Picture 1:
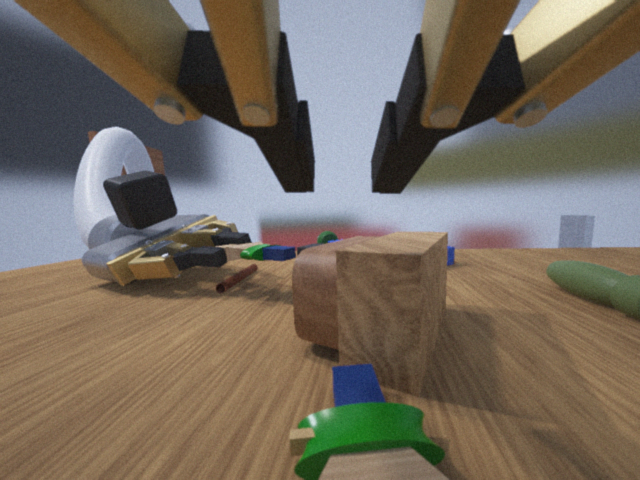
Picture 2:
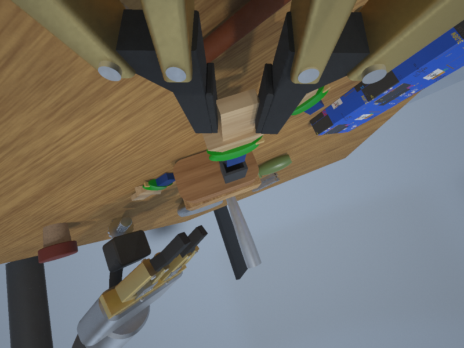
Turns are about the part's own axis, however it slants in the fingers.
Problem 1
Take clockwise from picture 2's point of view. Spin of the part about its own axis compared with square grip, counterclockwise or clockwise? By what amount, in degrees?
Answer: 20° counterclockwise
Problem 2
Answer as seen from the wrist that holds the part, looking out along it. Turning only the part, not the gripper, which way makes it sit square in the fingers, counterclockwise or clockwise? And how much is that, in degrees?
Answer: 20° clockwise
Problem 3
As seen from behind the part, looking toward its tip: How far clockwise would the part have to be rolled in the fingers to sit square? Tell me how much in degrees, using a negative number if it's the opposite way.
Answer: +20
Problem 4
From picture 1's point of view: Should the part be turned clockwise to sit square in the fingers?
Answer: no
